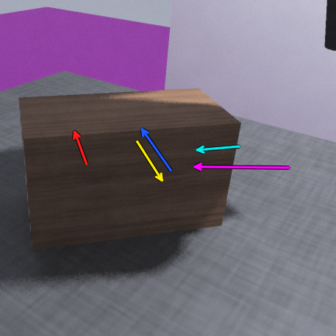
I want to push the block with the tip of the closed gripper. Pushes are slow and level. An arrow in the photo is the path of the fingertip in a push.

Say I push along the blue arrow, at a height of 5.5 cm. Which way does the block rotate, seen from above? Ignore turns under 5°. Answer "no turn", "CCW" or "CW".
CCW
